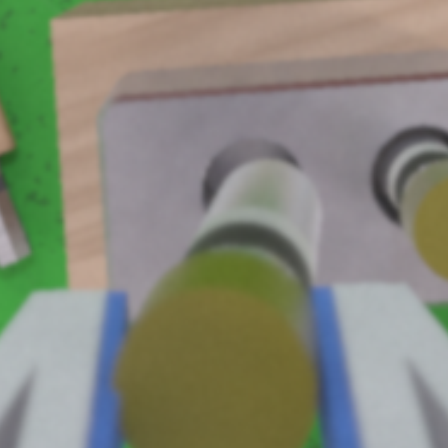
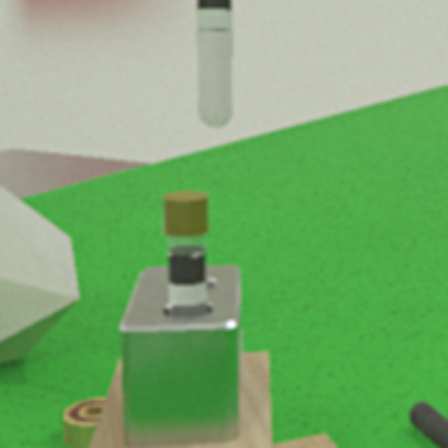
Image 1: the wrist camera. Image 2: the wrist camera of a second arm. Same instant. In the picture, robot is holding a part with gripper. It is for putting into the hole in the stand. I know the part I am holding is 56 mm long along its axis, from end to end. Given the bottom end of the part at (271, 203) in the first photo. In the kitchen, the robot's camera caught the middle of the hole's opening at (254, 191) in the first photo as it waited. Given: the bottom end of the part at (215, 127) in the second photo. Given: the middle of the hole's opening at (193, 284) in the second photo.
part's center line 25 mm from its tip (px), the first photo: (252, 263)
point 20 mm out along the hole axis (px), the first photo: (259, 222)
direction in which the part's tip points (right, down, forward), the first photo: [0.09, 0.00, 1.00]
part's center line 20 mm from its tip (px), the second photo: (214, 56)
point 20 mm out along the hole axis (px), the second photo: (191, 217)
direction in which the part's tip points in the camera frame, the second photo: [-0.01, 1.00, 0.07]
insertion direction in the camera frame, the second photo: [-0.02, 0.99, 0.17]
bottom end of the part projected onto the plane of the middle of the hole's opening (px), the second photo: (217, 284)
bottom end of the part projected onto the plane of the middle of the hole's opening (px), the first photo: (255, 135)

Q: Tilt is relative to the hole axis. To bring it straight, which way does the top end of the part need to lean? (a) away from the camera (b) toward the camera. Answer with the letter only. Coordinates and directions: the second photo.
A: b

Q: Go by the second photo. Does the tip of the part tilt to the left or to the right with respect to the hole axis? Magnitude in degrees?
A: 0°
